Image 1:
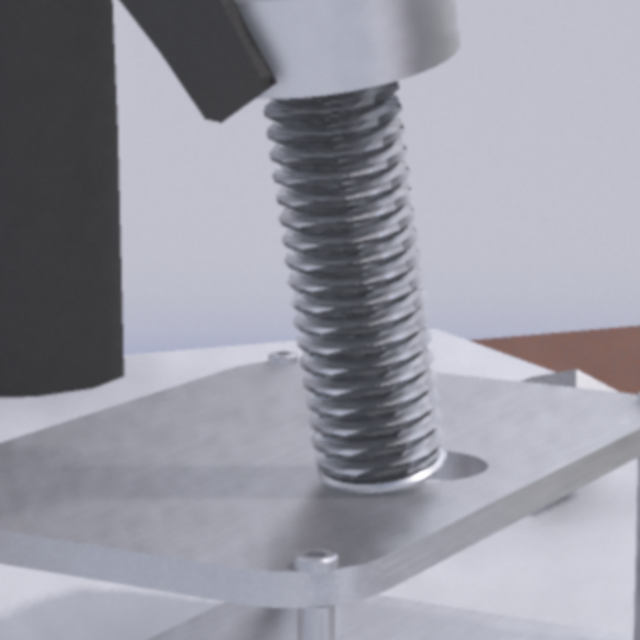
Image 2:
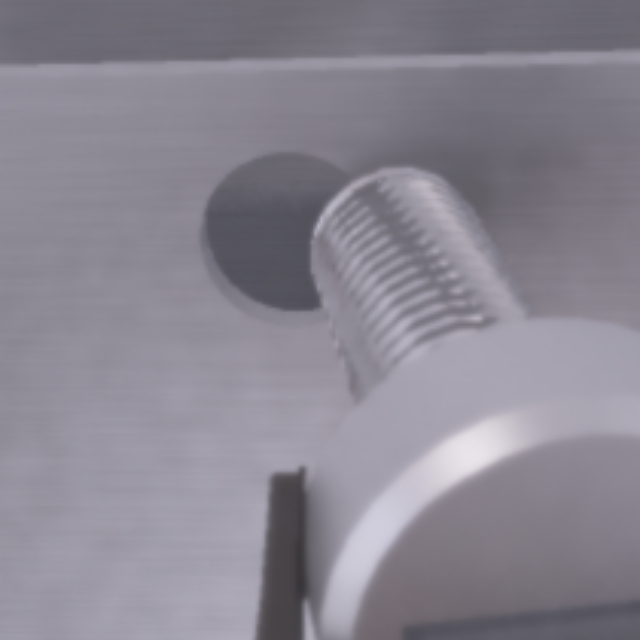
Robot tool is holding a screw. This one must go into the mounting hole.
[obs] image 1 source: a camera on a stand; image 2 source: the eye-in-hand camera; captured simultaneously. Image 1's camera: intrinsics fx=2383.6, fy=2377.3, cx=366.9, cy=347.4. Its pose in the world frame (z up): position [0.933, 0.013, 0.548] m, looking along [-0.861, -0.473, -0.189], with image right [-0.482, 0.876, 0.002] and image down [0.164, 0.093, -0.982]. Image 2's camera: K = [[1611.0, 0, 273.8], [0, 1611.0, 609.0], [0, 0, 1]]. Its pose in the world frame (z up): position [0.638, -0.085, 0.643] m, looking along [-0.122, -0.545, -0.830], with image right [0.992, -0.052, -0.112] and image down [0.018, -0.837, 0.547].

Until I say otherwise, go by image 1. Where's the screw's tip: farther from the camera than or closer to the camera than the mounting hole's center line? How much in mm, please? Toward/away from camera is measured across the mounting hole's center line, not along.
10.8 mm closer
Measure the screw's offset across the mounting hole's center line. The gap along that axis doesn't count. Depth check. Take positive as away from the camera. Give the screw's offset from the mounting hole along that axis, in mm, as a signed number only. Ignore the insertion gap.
-10.8
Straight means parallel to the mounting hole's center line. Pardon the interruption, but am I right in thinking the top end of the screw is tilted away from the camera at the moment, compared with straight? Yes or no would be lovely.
No
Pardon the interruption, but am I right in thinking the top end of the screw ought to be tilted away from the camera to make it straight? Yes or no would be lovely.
Yes
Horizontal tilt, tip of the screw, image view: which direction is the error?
Right
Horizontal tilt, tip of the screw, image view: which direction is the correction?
Left
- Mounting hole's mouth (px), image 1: [418, 465]
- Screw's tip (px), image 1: [381, 468]
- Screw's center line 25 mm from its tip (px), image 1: [360, 313]
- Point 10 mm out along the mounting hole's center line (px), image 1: [419, 402]
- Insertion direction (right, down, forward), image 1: [0.00, 0.98, 0.19]
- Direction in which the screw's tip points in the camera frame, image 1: [0.13, 0.92, 0.36]
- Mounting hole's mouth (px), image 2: [290, 242]
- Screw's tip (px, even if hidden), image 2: [392, 247]
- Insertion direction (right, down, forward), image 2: [0.11, -0.55, 0.83]
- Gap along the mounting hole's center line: 2.2 mm
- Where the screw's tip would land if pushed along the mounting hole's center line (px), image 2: [393, 240]
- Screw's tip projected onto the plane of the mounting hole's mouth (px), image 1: [381, 482]
